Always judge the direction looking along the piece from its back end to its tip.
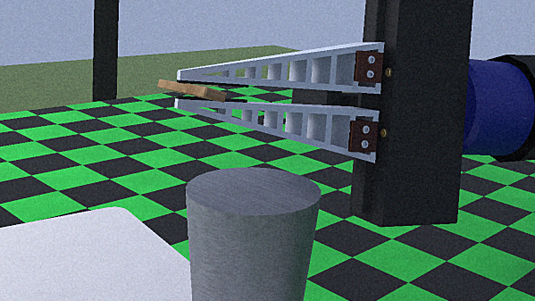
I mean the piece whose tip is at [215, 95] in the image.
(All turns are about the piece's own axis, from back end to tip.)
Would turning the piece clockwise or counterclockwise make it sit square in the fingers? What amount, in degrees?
11.6° clockwise

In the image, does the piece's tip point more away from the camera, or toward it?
Toward
